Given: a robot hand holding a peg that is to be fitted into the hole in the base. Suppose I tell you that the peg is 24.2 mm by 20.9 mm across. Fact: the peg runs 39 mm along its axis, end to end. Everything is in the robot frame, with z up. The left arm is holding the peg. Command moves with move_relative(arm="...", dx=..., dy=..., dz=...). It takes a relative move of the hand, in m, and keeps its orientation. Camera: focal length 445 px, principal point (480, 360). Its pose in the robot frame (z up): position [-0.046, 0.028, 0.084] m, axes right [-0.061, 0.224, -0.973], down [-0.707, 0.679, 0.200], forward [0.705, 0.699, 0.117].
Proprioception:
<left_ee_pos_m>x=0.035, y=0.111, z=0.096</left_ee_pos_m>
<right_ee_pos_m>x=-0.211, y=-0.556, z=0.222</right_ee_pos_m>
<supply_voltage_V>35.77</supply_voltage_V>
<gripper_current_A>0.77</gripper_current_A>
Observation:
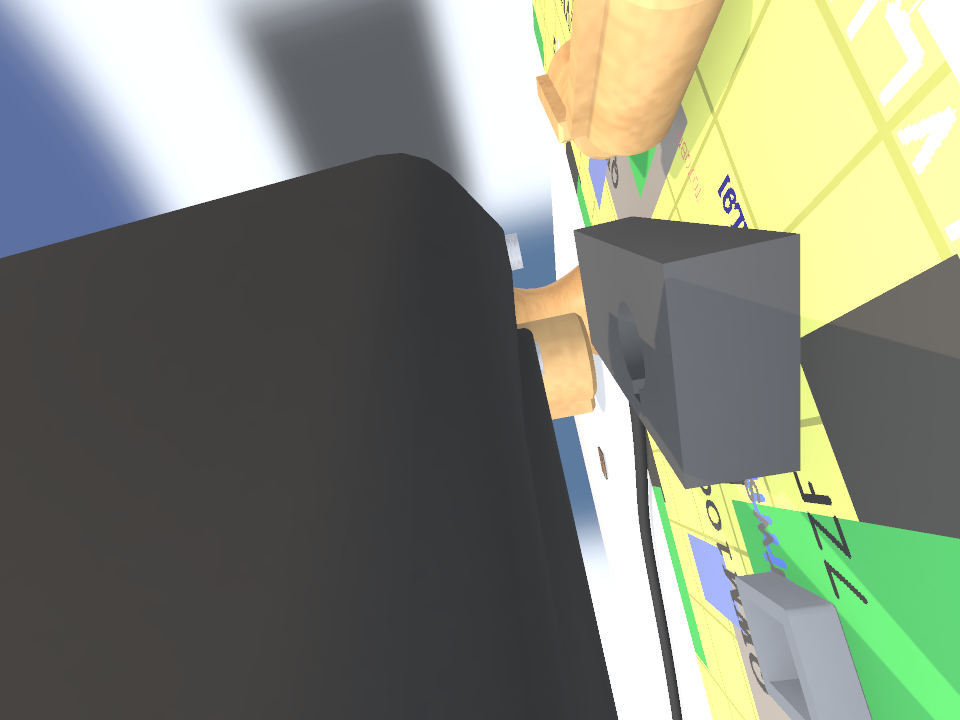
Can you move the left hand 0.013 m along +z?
move_relative(arm="left", dx=0.000, dy=0.000, dz=0.013)

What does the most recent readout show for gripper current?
0.77 A

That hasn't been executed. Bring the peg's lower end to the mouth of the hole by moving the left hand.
move_relative(arm="left", dx=0.000, dy=0.000, dz=-0.010)
